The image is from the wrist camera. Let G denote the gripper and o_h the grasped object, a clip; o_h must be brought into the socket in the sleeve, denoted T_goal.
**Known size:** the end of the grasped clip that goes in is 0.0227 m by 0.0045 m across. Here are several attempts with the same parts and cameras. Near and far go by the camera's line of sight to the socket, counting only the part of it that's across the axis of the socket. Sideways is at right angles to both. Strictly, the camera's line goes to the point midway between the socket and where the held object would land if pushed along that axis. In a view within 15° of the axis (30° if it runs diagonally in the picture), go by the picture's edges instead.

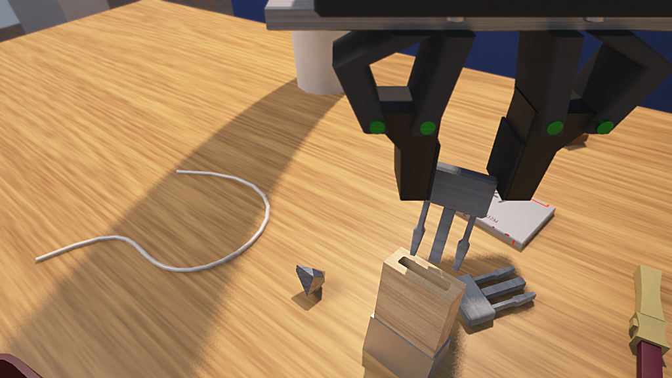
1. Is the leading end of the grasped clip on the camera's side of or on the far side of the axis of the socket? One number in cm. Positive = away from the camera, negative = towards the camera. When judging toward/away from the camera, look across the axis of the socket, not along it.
0.5
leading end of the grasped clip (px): (434, 260)

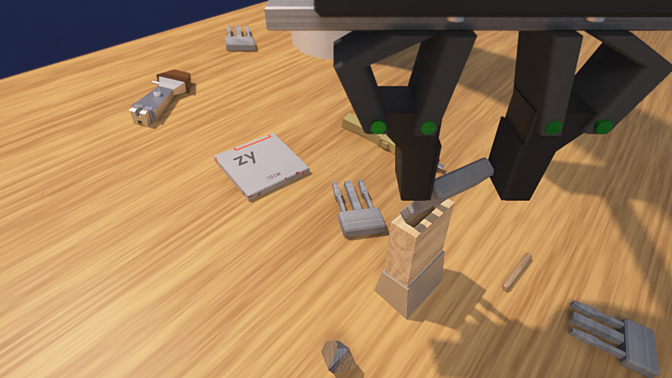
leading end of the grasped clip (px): (420, 208)

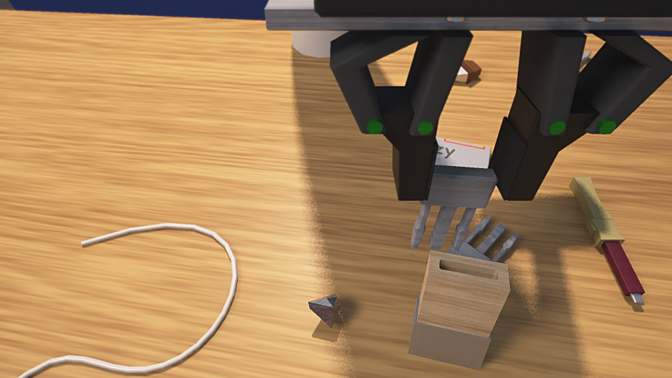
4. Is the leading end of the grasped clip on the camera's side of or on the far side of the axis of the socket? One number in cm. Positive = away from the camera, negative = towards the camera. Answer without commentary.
0.6
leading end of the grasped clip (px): (434, 246)

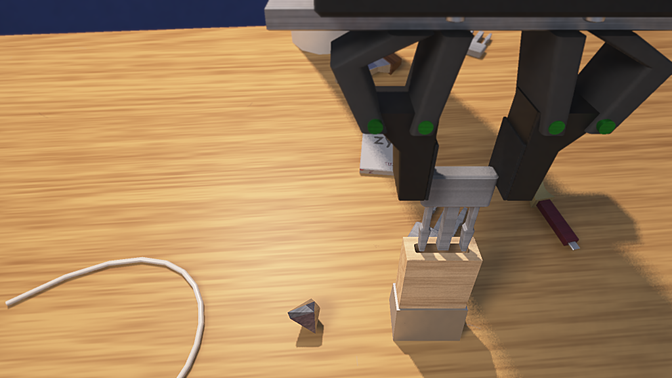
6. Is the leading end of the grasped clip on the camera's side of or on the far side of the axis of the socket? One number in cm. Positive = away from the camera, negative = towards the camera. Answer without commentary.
0.0
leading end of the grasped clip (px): (441, 247)

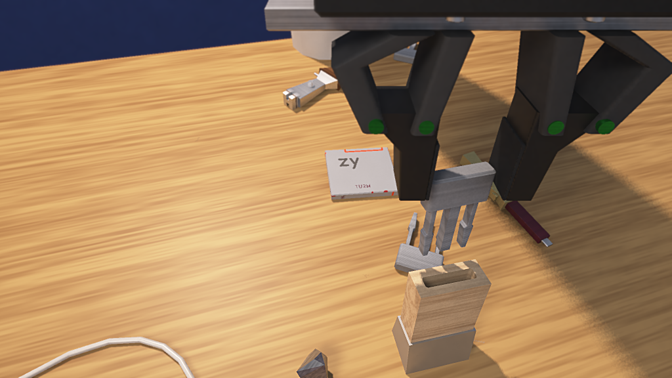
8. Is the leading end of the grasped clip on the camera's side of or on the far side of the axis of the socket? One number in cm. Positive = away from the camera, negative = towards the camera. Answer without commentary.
0.8
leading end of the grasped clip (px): (442, 247)

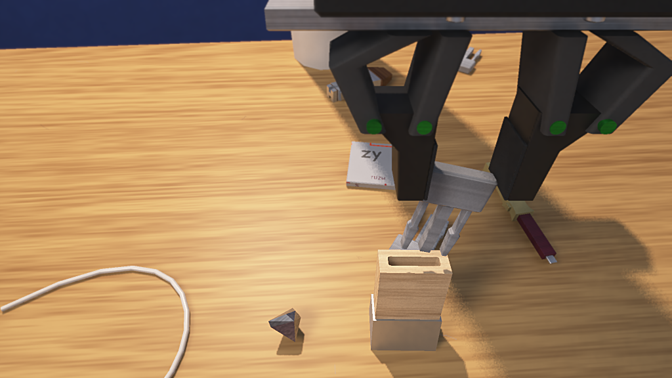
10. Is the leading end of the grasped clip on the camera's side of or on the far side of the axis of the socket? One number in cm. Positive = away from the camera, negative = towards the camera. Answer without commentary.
-0.2
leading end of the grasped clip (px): (423, 248)
